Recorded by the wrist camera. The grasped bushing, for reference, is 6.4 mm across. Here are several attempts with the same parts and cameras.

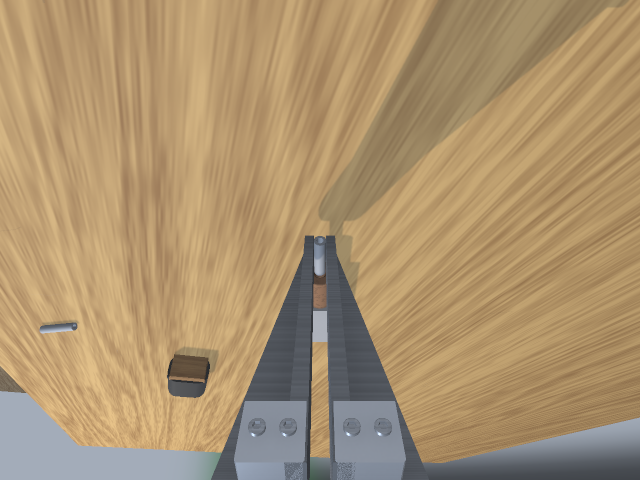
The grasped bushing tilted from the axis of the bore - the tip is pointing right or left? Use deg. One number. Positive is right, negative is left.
0
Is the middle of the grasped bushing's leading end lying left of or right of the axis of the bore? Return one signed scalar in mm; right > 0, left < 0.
0.1
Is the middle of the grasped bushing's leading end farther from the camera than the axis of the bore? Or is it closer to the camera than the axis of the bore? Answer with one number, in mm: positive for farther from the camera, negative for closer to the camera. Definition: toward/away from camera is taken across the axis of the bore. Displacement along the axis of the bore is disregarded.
-0.1
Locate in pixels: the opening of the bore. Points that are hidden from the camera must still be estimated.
(319, 272)
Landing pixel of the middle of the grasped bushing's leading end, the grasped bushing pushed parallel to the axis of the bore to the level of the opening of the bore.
(319, 272)

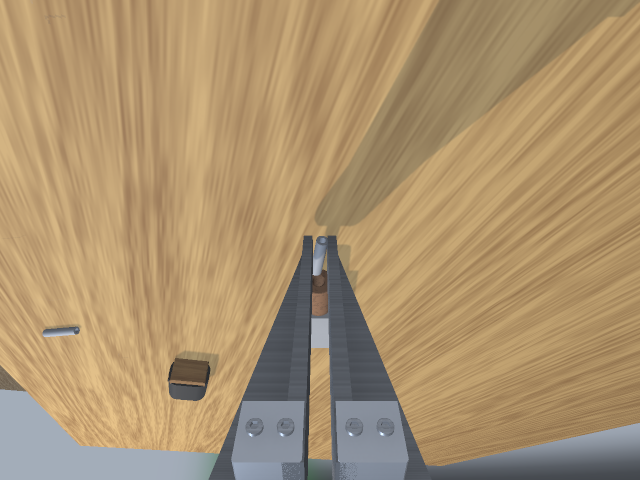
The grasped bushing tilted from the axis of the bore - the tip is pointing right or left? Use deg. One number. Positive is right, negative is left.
-7
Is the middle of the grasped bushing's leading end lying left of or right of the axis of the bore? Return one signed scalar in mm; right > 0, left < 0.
-1.3
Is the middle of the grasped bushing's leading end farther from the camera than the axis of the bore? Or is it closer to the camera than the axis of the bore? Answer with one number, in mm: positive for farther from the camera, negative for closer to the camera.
2.2
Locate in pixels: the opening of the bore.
(318, 280)
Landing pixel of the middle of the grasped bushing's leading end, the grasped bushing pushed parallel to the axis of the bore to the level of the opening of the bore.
(316, 277)

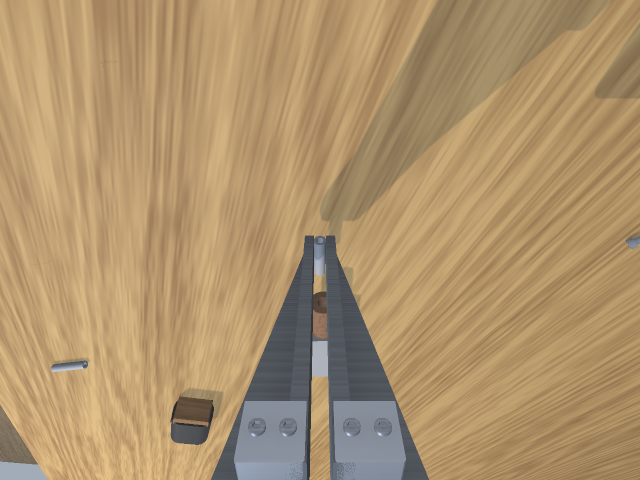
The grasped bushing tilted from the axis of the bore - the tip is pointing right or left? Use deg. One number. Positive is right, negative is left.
0
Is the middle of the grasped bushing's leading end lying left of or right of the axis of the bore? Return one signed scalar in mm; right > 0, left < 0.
-1.8
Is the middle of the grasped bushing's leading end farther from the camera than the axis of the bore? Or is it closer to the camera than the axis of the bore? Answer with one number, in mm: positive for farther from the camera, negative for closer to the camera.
2.0
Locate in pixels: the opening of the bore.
(323, 302)
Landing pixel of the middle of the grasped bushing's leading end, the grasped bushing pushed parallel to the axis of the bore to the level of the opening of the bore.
(320, 299)

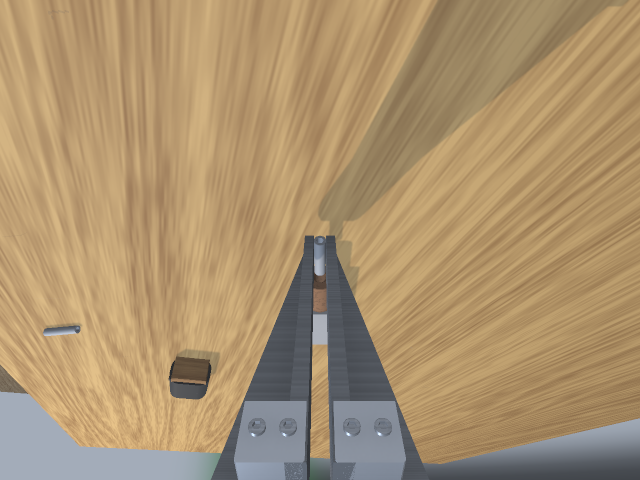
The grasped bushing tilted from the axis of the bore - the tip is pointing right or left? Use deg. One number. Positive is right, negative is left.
0
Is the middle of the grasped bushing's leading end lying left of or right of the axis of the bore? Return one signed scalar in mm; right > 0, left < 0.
0.0
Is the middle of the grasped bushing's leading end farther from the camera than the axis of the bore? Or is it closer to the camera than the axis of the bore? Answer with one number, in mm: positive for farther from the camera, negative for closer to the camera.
0.0
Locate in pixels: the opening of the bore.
(320, 276)
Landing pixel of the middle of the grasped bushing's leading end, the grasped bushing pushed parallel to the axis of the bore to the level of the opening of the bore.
(320, 276)

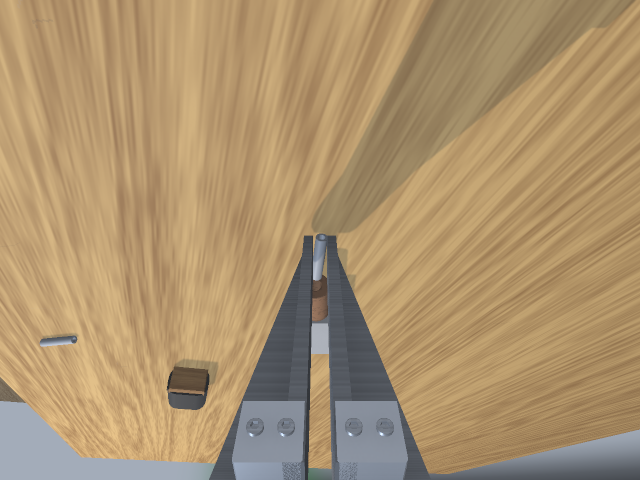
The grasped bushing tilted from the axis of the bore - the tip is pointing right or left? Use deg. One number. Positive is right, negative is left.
-7
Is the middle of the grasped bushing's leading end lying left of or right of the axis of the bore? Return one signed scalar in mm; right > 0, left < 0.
0.8
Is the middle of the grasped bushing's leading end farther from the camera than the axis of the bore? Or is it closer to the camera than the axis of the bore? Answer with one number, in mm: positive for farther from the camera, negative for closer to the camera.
1.4
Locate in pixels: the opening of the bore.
(315, 285)
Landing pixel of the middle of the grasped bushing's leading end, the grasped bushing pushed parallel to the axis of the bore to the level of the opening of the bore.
(316, 283)

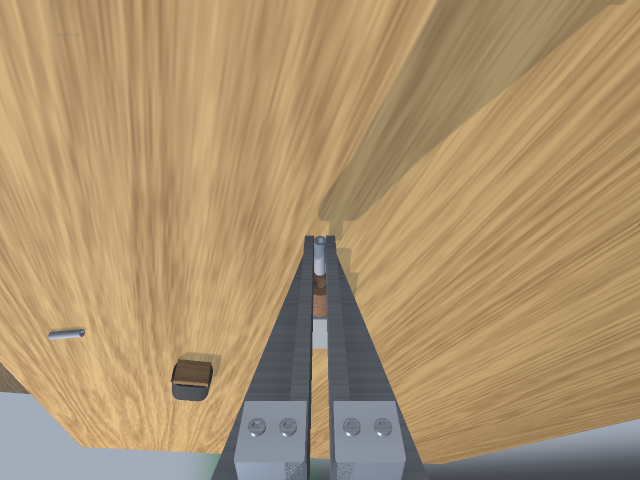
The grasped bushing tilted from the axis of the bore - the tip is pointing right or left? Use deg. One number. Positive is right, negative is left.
0
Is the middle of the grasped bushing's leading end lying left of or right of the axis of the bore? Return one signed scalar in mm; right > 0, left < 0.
-0.1
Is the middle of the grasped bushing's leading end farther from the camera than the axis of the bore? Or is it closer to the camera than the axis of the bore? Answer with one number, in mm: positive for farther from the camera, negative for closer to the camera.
0.1
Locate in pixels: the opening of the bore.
(320, 283)
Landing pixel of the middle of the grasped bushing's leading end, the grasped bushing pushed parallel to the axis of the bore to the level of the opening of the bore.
(319, 283)

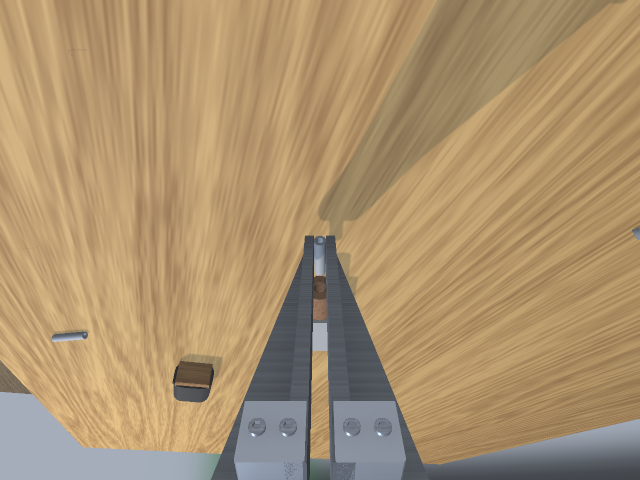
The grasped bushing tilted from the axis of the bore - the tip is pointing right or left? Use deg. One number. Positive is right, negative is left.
0
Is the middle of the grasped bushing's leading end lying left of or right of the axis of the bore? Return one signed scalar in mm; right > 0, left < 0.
0.1
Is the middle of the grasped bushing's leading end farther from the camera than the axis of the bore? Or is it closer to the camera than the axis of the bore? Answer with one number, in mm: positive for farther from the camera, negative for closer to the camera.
-0.1
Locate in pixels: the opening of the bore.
(319, 287)
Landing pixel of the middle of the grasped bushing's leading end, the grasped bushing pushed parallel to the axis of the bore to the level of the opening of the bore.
(320, 287)

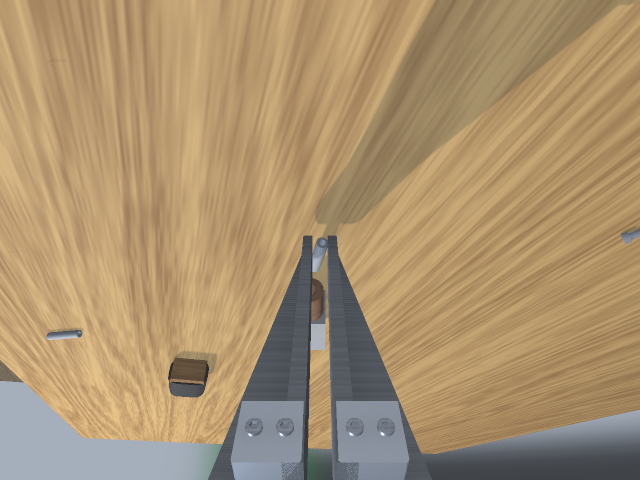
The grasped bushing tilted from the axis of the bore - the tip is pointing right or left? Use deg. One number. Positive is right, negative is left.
-9
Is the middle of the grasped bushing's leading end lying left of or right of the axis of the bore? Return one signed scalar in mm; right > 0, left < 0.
3.2
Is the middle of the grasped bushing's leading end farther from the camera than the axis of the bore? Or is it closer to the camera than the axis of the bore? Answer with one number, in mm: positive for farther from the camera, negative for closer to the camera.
3.4
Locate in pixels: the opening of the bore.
(309, 289)
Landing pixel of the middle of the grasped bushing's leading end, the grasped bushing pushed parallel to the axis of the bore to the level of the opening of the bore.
(314, 284)
